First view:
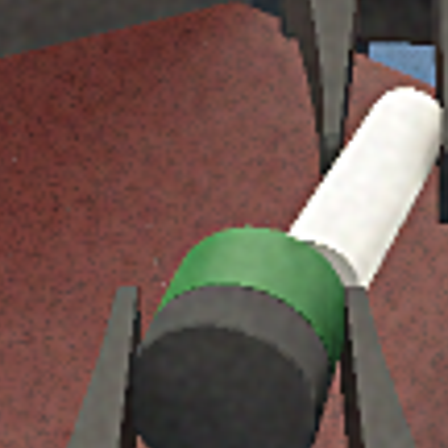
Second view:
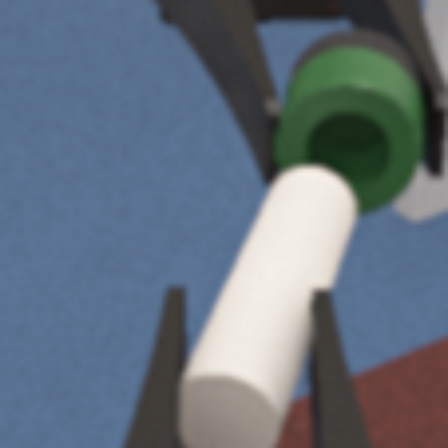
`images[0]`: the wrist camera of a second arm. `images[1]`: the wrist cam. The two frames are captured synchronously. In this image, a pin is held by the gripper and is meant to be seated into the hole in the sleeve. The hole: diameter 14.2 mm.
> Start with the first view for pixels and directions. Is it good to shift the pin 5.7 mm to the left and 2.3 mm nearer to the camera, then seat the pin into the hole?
Not yet. Swing the pin's back end 6.8° to the left, pivoting on its tip. Then make that move, and slide it straight in.
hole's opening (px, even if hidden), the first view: [260, 305]
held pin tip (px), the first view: [313, 284]
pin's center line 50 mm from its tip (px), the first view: [399, 142]
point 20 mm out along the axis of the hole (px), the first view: [289, 234]
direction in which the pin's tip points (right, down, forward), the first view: [-0.33, 0.51, -0.80]
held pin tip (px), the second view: [311, 207]
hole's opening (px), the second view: [347, 151]
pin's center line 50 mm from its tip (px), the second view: [237, 389]
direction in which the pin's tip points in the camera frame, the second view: [0.21, -0.53, 0.82]
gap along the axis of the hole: 13.1 mm
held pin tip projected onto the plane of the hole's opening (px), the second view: [317, 170]
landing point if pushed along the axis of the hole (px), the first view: [296, 333]
